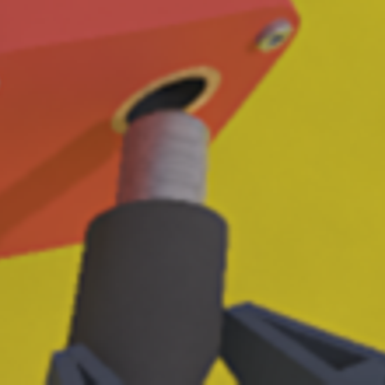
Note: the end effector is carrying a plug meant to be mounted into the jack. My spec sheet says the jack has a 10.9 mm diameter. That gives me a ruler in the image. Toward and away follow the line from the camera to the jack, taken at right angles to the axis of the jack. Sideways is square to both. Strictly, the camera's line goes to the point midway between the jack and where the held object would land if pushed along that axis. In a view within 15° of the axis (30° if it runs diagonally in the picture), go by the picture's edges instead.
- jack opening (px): (166, 101)
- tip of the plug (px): (166, 126)
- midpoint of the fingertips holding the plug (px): (149, 346)
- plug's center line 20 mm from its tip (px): (150, 283)
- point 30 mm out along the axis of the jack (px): (249, 326)
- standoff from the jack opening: 4 mm
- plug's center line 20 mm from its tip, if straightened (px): (223, 279)

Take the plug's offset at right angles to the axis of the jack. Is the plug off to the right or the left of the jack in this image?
The left

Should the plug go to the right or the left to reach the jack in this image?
The right

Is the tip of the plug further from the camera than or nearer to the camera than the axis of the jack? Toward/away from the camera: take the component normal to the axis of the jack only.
nearer

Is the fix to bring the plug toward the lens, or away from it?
Away from the lens, 4 mm.

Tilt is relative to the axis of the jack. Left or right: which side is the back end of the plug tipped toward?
Left

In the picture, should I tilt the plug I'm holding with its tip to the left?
Yes
